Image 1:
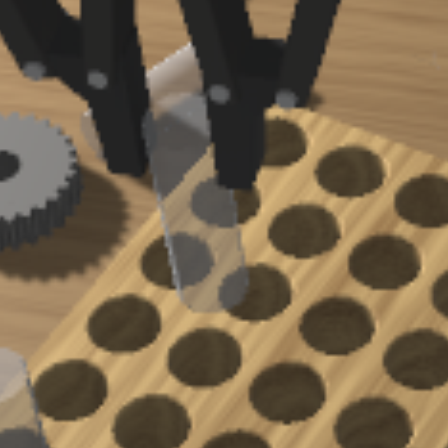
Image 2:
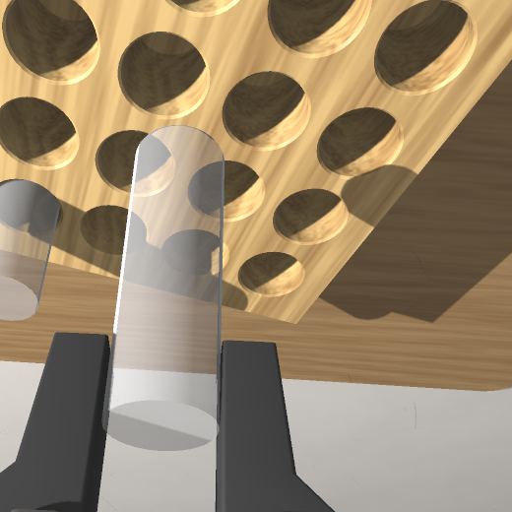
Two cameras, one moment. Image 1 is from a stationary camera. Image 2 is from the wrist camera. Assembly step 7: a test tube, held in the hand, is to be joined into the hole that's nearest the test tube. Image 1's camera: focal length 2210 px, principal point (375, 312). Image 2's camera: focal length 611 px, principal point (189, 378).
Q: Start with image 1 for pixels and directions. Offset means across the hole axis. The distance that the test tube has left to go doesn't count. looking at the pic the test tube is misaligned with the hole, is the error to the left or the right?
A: to the right
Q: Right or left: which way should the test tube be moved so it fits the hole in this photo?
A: left
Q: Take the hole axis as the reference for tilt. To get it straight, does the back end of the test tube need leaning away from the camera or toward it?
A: Away from the camera
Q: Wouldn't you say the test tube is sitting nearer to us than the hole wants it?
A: Yes
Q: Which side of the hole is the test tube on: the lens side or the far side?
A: the lens side
